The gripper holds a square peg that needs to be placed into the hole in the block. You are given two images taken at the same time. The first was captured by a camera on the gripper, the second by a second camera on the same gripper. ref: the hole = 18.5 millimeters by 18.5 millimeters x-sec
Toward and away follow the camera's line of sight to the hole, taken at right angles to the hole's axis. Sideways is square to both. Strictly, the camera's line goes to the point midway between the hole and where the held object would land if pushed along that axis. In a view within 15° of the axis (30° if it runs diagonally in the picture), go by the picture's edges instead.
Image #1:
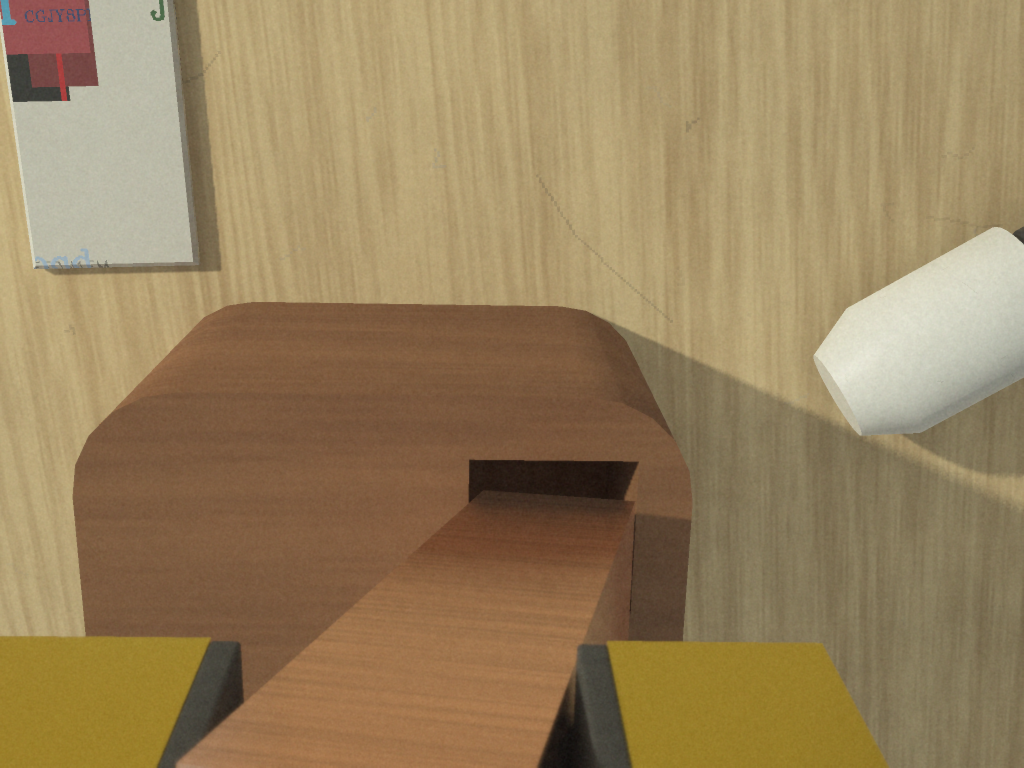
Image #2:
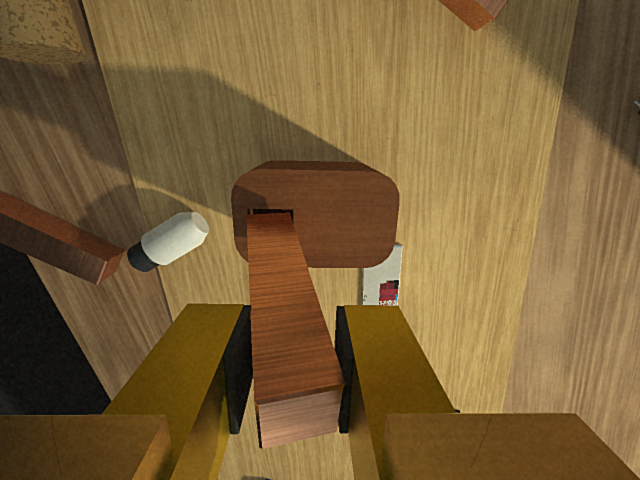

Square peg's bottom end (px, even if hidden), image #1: (555, 569)
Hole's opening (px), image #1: (551, 538)
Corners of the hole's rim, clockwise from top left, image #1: (469, 459), (639, 461), (630, 614), (467, 613)
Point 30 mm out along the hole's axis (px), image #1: (573, 684)
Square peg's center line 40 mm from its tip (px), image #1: (481, 702)
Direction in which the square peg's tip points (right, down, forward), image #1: [0.17, -0.09, 0.98]
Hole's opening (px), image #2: (271, 230)
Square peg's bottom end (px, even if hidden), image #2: (269, 231)
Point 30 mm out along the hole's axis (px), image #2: (258, 260)
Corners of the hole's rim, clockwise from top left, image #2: (247, 208), (293, 209), (293, 252), (249, 251)
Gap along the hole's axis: 4.9 mm
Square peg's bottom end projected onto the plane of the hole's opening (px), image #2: (270, 227)
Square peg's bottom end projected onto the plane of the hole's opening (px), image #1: (553, 549)

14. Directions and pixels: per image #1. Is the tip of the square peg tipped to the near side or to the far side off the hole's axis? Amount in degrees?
Far side, 13°

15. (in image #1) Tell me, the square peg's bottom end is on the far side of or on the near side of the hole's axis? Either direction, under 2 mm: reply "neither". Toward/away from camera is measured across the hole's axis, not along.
neither

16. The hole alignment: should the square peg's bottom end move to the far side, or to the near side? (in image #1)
Near side
